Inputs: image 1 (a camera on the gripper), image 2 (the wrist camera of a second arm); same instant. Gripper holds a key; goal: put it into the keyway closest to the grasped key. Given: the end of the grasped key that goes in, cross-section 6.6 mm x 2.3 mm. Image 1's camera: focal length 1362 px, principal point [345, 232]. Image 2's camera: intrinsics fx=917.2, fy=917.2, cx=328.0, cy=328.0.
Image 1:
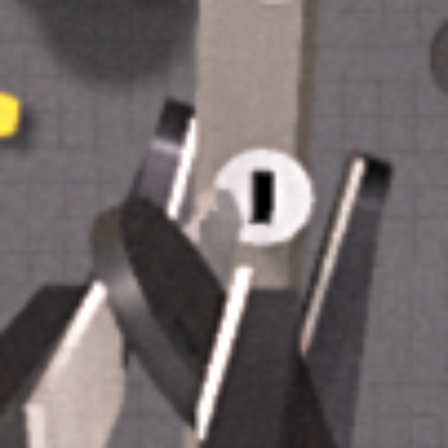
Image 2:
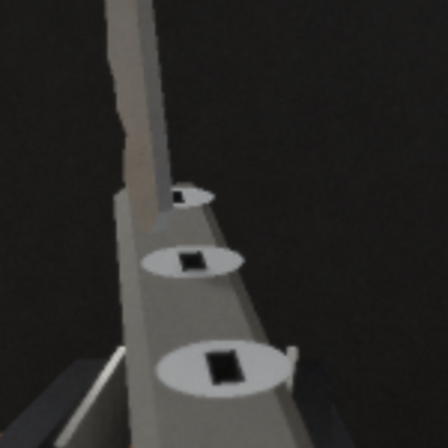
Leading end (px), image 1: [225, 197]
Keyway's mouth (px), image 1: [262, 197]
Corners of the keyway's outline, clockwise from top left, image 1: [251, 169], [276, 170], [273, 225], [249, 224]
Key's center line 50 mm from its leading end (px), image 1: [170, 347]
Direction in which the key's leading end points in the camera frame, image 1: [0.01, -0.30, 0.96]
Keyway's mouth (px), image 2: [192, 261]
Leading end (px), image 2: [152, 230]
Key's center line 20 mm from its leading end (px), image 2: [133, 63]
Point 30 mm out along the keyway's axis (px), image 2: [182, 8]
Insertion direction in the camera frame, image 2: [-0.02, 0.92, 0.39]
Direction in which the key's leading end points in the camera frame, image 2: [0.04, 0.92, 0.40]
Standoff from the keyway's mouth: 4.0 mm
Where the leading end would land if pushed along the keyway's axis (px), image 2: [154, 261]
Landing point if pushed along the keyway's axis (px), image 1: [226, 189]

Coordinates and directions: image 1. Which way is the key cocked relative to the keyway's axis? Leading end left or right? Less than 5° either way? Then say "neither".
neither

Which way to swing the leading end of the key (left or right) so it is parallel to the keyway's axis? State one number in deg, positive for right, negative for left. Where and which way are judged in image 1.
-3

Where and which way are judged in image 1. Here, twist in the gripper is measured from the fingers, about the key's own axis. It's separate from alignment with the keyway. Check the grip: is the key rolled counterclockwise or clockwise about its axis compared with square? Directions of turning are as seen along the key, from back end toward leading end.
Counterclockwise

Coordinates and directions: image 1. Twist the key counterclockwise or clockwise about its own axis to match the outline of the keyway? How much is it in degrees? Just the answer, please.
Clockwise, 34°

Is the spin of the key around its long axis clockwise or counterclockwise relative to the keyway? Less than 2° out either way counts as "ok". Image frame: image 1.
Counterclockwise

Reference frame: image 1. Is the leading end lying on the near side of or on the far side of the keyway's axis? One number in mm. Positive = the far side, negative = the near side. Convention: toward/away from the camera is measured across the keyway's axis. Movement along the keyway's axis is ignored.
-0.6

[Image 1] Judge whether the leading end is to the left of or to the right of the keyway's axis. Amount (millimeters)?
Left, 4.7 mm

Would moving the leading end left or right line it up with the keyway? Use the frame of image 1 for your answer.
Right
